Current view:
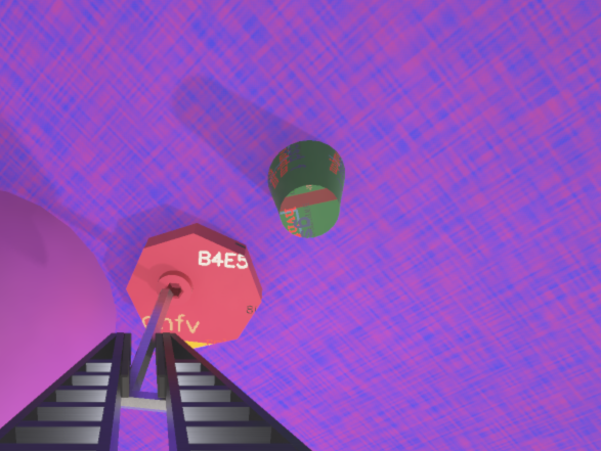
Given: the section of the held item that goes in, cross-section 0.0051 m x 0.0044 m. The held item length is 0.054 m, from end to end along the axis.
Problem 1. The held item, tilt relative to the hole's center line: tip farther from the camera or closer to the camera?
Closer
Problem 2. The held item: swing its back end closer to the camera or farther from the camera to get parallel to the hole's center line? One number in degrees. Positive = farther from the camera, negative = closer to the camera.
-1.8
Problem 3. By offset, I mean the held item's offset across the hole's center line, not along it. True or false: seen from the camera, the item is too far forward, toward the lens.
False
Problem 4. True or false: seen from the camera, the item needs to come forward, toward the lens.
True
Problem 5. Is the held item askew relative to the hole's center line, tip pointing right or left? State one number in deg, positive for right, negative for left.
0.6
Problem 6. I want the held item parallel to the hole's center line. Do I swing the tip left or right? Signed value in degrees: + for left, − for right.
0.6
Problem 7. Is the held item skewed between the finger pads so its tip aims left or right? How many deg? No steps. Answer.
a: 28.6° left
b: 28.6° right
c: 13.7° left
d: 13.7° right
d
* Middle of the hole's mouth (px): [173, 290]
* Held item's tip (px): [166, 293]
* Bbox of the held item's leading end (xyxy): [159, 288, 173, 299]
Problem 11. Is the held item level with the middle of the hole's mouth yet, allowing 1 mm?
Yes
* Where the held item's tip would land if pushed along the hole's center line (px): [166, 292]
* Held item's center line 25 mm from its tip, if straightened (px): [151, 336]
